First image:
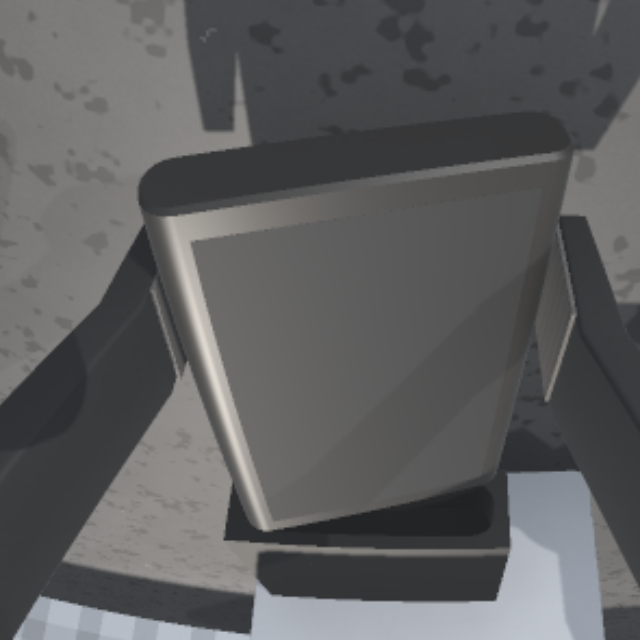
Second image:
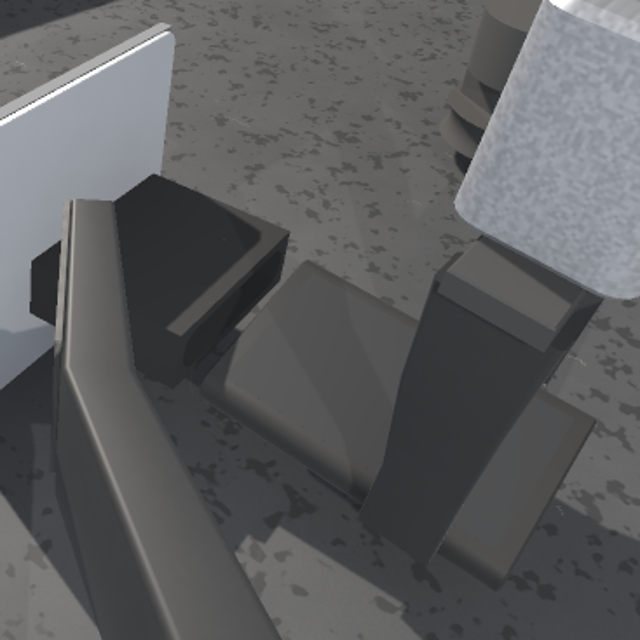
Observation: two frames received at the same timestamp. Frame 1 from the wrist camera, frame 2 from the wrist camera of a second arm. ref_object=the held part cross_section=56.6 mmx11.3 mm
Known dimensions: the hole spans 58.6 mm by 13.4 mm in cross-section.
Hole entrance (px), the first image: x=366, y=508
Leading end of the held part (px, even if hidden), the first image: x=372, y=488
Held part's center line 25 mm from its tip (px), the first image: x=370, y=431
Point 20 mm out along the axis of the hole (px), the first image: x=356, y=473
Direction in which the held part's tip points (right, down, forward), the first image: [-0.06, 0.74, 0.67]
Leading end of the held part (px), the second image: x=255, y=325
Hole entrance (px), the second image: x=235, y=305
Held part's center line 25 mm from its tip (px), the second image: x=328, y=369
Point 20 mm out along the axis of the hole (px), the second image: x=295, y=334
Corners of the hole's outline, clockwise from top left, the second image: x=186, y=339, x=283, y=244, x=277, y=277, x=180, y=375
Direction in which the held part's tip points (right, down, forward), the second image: [-0.77, -0.45, 0.44]
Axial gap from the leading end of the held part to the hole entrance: 8.2 mm
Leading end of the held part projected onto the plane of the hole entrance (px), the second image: x=231, y=313
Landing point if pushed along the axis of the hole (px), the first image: x=375, y=501
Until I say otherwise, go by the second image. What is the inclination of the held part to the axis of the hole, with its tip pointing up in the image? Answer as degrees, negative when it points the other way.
5.3
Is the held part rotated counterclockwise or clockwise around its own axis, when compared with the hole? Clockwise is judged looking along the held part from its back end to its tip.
Counterclockwise
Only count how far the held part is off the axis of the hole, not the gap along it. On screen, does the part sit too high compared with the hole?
No
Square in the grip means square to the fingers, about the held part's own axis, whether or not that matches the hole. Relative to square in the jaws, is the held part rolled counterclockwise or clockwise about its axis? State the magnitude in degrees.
Counterclockwise, 16.8 degrees
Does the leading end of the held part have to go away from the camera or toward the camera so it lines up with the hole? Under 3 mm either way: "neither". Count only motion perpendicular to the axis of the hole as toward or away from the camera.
neither
